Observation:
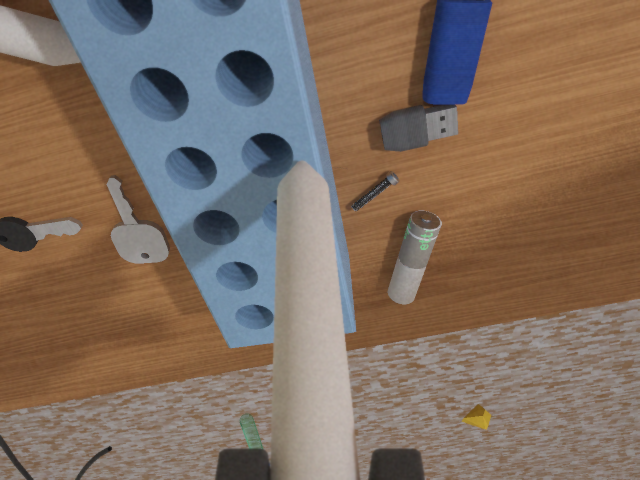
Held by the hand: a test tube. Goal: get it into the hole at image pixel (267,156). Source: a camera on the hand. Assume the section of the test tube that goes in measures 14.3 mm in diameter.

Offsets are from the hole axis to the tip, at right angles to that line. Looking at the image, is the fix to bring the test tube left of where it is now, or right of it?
The fix is to bring it left.
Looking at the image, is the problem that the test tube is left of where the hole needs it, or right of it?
It's right of it.
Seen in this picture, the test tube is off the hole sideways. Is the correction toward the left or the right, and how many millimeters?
Toward the left, 10.5 mm
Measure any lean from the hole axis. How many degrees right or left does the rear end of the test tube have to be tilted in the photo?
2° left.
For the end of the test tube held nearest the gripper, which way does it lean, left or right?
right
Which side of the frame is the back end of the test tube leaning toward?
Right
